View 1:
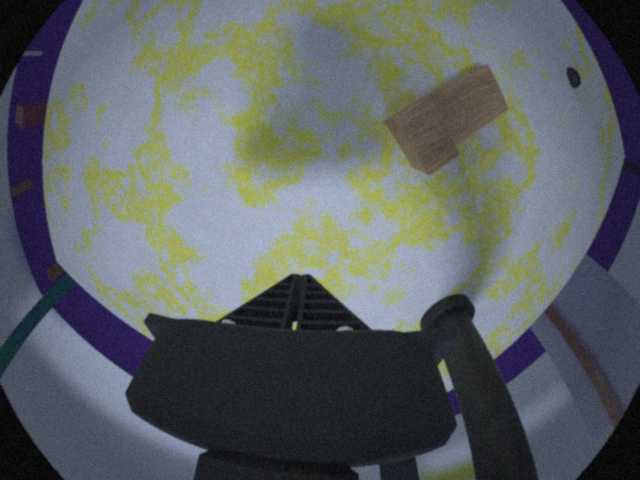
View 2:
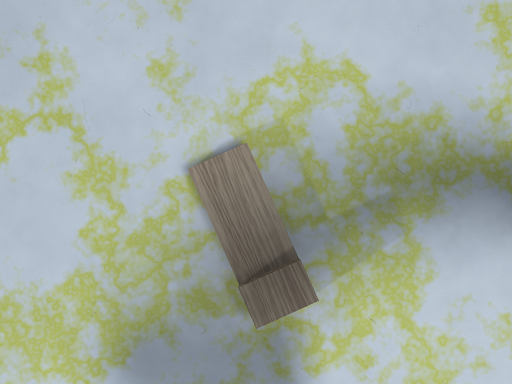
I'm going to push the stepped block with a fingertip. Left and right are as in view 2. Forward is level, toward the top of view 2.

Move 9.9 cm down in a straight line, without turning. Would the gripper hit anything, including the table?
No.
